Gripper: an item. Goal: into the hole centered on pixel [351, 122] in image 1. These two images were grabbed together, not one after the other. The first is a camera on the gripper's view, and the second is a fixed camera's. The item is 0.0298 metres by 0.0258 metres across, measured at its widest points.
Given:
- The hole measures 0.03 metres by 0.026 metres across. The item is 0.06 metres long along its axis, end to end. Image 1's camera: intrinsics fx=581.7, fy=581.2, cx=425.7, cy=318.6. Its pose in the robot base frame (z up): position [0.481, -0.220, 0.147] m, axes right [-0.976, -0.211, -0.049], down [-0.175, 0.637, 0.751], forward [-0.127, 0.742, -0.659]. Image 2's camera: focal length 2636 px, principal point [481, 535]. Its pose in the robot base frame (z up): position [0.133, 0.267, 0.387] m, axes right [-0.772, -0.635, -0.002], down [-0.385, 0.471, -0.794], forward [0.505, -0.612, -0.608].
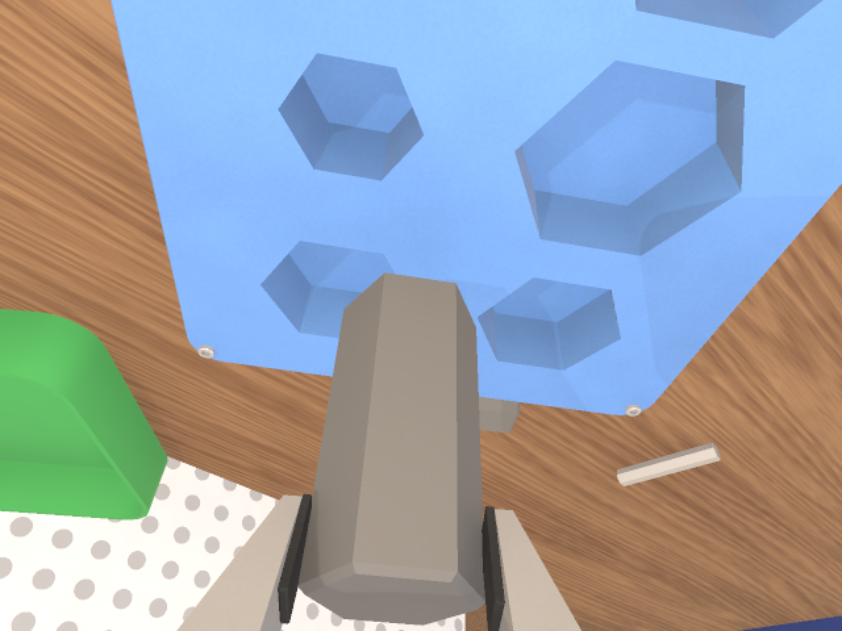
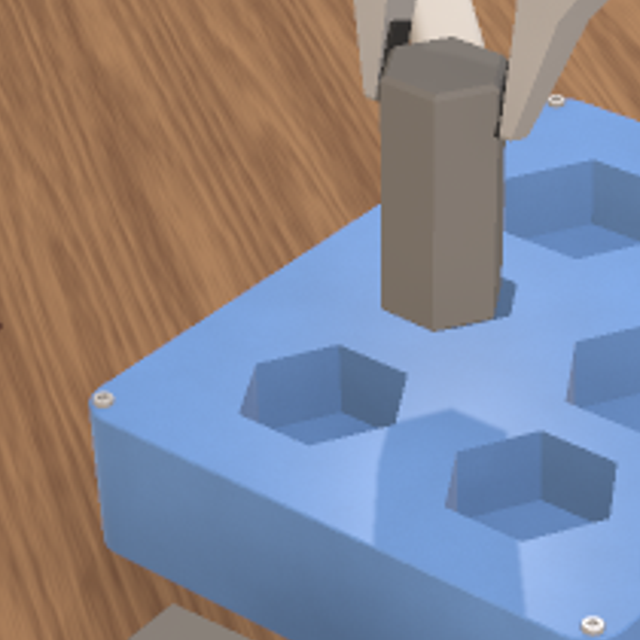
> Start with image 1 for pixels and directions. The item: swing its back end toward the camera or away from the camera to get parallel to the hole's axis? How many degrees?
0.5 degrees away
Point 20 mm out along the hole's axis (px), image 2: [460, 225]
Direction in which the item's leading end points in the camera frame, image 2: [-0.02, 0.79, 0.61]
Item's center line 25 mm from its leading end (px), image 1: [405, 409]
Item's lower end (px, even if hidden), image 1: [411, 314]
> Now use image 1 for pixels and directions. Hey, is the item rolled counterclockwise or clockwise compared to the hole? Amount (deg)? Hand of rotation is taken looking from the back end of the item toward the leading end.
0.5 degrees clockwise
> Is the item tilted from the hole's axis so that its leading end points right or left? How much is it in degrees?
1.0 degrees left
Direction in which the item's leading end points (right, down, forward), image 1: [0.03, -0.75, 0.66]
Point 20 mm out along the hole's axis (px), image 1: [337, 180]
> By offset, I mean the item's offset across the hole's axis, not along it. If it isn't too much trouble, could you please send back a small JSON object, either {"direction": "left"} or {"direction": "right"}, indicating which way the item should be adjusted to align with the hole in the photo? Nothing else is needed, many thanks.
{"direction": "left"}
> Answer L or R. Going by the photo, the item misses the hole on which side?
R
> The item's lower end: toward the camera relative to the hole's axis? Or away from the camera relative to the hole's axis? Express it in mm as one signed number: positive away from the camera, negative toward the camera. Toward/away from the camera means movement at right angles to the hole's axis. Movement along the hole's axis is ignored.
+31
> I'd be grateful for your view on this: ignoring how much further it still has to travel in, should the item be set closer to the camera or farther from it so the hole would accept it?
closer
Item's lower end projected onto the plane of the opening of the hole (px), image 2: [442, 378]
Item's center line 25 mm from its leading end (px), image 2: [442, 205]
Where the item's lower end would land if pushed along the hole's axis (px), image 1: [416, 249]
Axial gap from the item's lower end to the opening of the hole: 22 mm
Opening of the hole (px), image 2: [461, 296]
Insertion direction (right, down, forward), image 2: [0.00, 0.79, 0.61]
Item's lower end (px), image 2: [441, 300]
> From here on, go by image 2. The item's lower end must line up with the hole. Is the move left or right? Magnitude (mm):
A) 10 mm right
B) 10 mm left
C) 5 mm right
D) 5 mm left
C
